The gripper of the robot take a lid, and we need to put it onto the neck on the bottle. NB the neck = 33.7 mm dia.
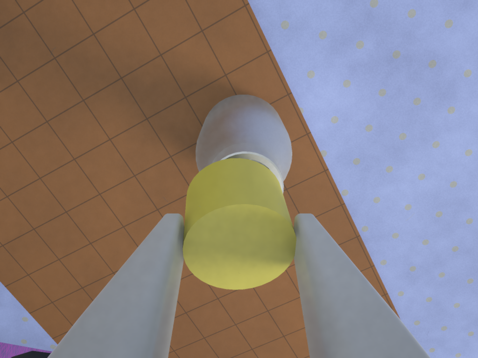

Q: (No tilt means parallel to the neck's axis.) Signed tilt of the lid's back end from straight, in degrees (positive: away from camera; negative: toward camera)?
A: +11°

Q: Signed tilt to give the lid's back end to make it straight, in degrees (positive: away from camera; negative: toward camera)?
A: -11°

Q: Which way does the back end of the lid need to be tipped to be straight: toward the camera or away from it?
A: The back end needs to be tipped toward the camera.

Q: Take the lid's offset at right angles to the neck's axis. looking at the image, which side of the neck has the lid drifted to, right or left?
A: left

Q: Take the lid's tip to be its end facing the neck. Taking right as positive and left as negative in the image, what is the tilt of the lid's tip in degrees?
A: -4°

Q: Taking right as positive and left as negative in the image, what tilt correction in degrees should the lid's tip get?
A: 4°

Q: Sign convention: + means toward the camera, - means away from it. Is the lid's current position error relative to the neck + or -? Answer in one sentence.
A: The error is +.

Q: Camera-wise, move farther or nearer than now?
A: Farther
